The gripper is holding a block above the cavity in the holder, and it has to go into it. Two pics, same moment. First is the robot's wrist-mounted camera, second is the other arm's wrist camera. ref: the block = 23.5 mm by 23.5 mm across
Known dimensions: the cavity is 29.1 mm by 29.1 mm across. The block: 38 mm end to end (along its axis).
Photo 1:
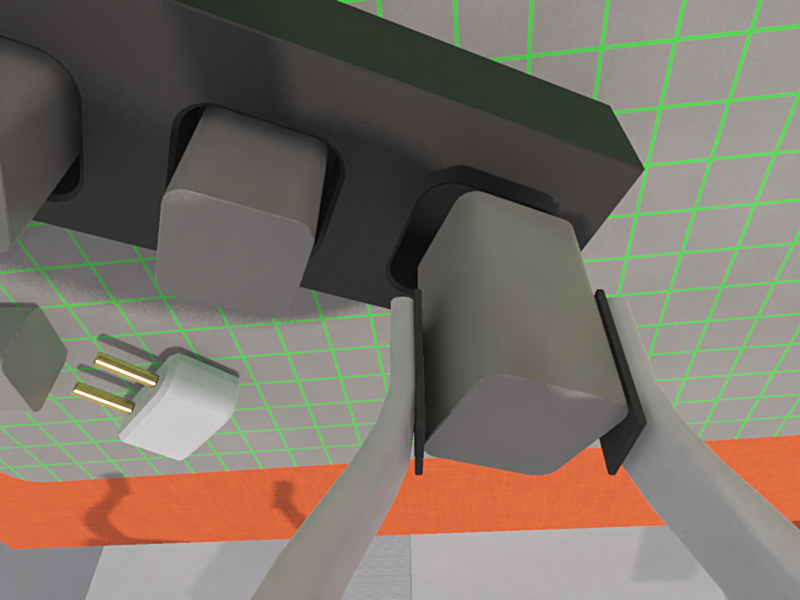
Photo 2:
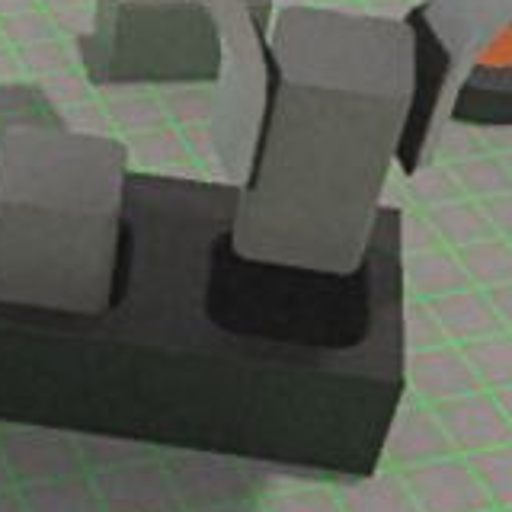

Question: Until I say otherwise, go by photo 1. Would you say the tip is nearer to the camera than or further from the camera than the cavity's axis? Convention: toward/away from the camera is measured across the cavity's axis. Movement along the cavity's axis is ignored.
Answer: nearer

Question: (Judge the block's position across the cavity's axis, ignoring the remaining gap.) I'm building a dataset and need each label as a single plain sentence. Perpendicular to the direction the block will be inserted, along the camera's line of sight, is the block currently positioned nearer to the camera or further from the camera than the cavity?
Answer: It is positioned nearer to the camera.

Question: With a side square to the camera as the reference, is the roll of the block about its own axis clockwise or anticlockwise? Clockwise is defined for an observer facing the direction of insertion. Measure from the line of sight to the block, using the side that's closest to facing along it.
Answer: clockwise

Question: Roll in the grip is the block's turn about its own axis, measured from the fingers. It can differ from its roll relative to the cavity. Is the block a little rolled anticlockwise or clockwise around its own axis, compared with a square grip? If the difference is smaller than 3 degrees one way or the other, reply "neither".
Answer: clockwise

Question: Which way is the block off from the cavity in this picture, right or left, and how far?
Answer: Right, 4.5 mm

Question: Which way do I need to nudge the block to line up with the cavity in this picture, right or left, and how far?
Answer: Left, 4.5 mm

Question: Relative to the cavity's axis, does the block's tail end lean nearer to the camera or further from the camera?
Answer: further

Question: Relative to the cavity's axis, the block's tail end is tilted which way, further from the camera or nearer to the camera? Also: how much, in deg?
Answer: further, 2 degrees
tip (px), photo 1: [492, 251]
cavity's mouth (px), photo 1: [470, 254]
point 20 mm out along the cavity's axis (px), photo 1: [480, 325]
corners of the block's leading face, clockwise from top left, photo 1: [464, 185], [581, 224], [516, 305], [412, 276]
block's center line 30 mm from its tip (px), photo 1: [513, 383]
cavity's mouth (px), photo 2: [288, 286]
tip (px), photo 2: [298, 225]
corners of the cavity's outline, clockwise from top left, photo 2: [216, 228], [365, 249], [365, 350], [206, 326]
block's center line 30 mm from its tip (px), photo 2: [333, 91]
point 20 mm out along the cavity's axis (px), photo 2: [309, 201]
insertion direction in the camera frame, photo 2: [-0.05, 0.66, 0.75]
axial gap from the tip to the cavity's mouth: 8.2 mm
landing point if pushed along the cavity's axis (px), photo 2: [289, 259]
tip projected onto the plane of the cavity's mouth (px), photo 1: [488, 224]

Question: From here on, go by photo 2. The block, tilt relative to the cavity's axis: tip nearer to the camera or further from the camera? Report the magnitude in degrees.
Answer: further, 2 degrees

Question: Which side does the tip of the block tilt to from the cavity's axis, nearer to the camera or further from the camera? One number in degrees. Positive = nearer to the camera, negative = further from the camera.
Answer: -2
